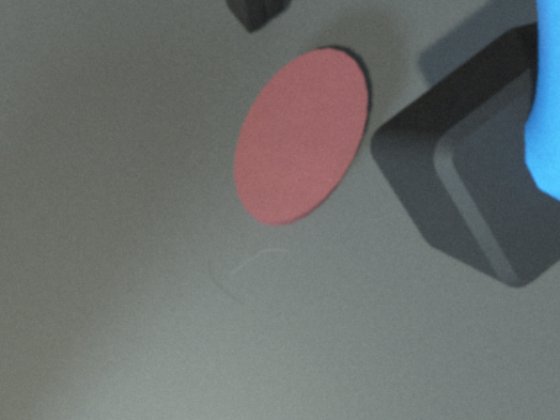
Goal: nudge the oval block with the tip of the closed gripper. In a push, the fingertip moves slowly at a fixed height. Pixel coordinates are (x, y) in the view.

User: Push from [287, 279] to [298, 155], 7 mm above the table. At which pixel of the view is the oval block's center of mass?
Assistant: [301, 139]

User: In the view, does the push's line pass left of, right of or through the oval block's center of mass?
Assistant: Through it

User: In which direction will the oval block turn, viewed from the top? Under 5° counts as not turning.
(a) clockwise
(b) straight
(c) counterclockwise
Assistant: b
